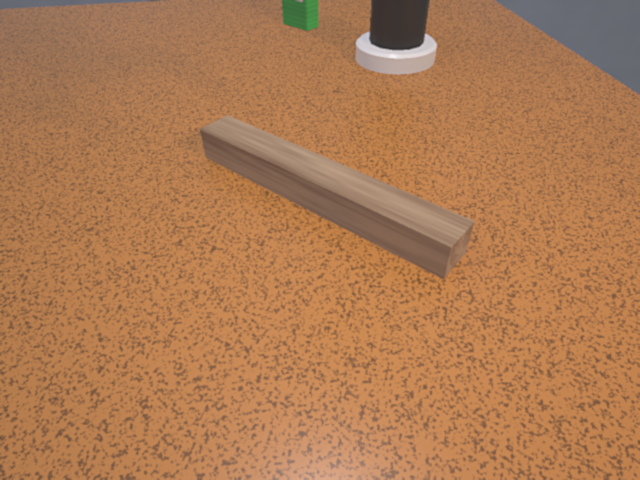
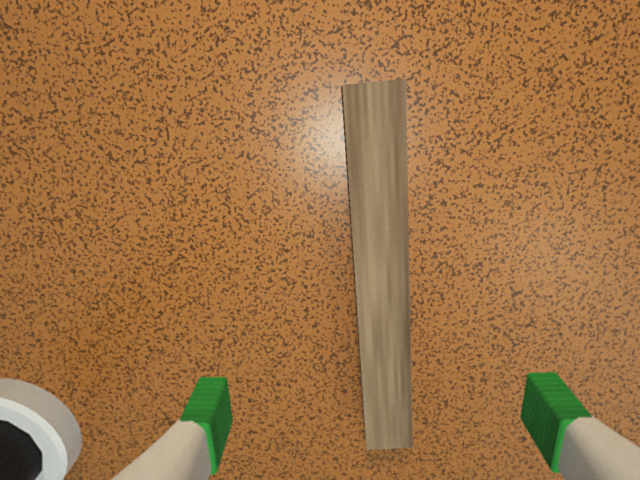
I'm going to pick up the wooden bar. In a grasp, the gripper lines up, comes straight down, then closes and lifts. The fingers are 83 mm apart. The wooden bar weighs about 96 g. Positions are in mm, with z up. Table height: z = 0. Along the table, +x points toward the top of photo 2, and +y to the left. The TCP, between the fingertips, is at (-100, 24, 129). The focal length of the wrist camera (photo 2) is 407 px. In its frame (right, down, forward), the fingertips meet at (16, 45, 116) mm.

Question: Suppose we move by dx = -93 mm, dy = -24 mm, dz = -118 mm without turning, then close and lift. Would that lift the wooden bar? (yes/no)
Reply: yes

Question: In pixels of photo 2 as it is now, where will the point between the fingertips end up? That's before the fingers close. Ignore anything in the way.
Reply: (388, 389)

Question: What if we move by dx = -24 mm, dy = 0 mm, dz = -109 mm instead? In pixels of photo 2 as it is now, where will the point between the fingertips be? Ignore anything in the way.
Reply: (353, 297)

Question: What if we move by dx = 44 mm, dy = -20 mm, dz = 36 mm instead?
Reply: (530, 336)
